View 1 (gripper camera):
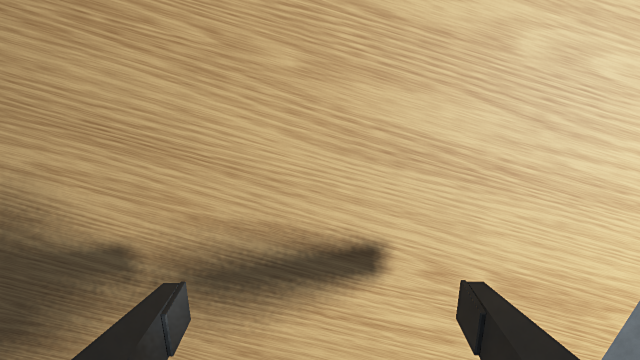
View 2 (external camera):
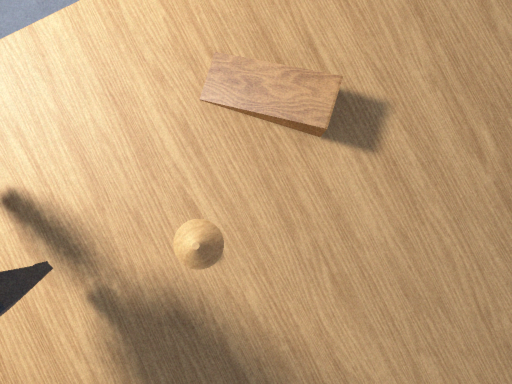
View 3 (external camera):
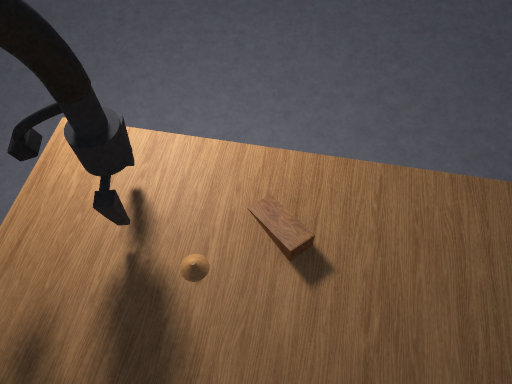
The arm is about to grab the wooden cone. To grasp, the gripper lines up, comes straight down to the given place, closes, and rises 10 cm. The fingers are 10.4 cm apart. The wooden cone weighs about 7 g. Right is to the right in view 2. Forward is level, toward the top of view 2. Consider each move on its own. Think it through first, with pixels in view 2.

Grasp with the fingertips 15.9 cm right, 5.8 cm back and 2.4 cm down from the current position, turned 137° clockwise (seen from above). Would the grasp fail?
Open fingertips: (135, 283) and (254, 292)
Their height above the table: 1.3 cm
Way in: clear.
Between the pads: nothing. They close 1.9 cm to the side of it.
Answer: Yes.

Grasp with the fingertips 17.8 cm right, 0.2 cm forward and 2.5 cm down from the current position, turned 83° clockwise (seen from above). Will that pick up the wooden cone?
Open fingertips: (179, 264) and (255, 173)
Their height above the table: 1.2 cm
Way in: clear.
The fingers overlap it by 0.6 cm from their tips.
They meet a corner or a slope.
That's too steep for friction to hold.
Answer: No
